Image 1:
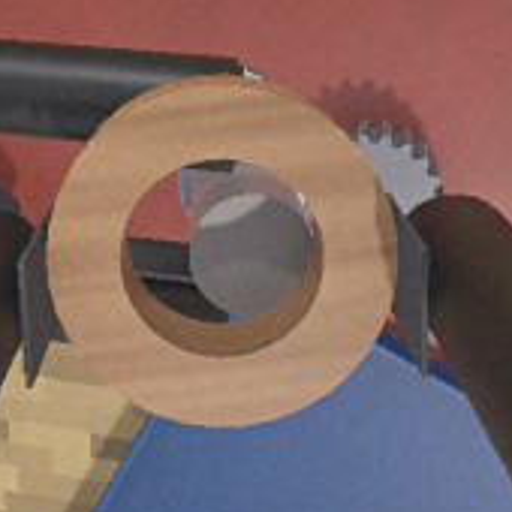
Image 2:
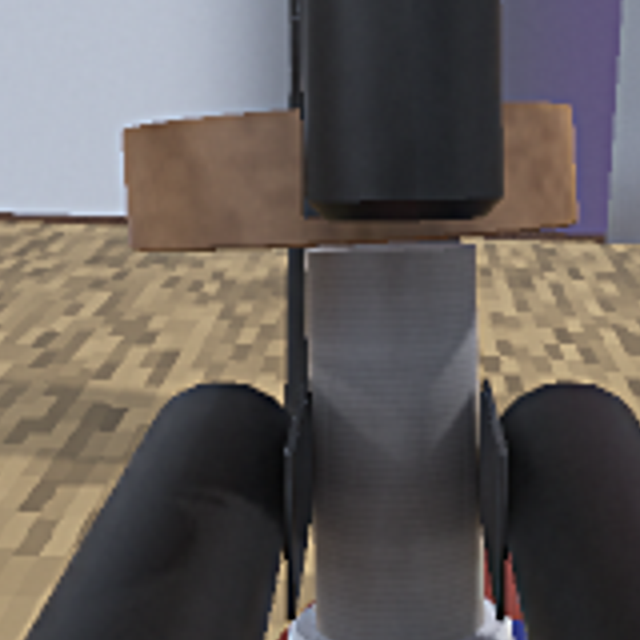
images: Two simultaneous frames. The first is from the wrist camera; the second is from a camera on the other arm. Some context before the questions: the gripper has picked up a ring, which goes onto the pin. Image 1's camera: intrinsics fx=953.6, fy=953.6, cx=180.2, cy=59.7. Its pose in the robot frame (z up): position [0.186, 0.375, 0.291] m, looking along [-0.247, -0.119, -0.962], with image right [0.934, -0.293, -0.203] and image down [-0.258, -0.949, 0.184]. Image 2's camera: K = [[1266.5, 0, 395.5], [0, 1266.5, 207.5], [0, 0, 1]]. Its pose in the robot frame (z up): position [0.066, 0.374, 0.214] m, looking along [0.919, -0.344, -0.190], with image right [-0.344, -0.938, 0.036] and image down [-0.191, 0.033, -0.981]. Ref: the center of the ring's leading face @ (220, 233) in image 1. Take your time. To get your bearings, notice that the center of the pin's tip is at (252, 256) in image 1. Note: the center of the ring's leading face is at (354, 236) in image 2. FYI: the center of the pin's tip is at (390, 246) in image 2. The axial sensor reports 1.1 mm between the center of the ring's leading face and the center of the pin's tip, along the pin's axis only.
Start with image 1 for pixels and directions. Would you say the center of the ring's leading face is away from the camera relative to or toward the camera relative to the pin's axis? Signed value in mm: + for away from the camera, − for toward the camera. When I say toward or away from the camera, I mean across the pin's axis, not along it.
-3
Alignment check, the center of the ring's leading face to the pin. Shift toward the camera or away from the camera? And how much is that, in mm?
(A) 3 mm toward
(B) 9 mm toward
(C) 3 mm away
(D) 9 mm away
C
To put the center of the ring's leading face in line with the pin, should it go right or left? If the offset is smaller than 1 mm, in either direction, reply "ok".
right
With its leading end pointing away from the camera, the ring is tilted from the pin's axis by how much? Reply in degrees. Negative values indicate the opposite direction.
1
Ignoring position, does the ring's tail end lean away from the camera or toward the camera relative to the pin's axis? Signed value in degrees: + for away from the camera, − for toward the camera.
-1
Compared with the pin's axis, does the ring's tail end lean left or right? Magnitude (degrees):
1° right
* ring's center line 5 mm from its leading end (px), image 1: (220, 246)
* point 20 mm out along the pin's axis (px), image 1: (262, 330)
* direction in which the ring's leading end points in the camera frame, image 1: [0.02, -0.11, 0.99]
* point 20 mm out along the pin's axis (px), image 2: (383, 5)
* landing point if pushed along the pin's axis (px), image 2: (355, 250)
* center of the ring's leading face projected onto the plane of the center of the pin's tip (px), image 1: (219, 230)
